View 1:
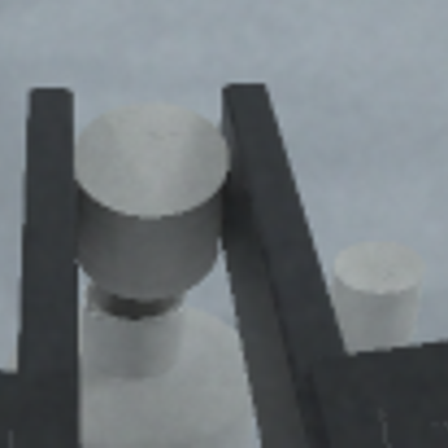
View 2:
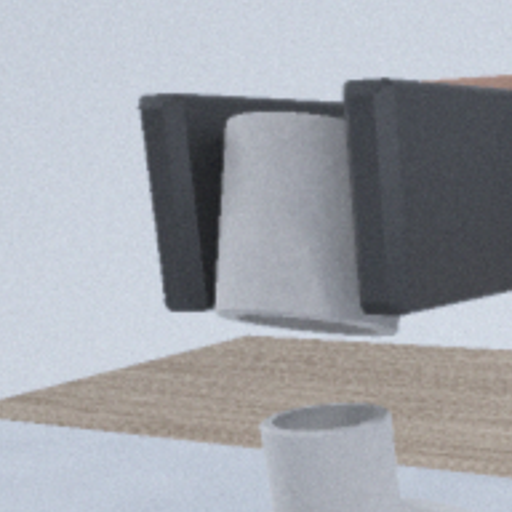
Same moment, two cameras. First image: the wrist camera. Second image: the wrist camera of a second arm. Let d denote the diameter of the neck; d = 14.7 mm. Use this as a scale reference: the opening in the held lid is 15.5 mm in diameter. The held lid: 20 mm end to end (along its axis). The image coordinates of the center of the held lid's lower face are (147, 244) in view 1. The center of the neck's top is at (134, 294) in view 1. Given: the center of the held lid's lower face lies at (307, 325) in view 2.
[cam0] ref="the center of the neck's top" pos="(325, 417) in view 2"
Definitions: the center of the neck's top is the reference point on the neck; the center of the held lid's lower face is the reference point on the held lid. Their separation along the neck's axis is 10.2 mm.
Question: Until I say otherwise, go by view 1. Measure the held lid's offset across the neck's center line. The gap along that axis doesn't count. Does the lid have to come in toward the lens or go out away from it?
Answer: out
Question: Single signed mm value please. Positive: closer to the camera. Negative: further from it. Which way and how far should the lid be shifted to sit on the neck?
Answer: -1
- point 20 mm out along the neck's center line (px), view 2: (302, 234)
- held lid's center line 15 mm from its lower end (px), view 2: (317, 187)
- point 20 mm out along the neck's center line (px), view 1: (138, 186)
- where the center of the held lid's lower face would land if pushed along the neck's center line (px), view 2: (319, 414)
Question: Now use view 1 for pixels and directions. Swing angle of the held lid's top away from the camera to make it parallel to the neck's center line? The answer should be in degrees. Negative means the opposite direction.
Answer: 17.6
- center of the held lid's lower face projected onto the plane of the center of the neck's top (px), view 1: (144, 297)
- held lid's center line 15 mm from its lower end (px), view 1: (149, 181)
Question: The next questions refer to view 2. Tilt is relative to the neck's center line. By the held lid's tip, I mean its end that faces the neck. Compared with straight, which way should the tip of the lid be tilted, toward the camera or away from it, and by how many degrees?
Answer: Away from the camera, 13.7°
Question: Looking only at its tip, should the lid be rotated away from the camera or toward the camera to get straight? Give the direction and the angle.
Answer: Away from the camera, 13.7°
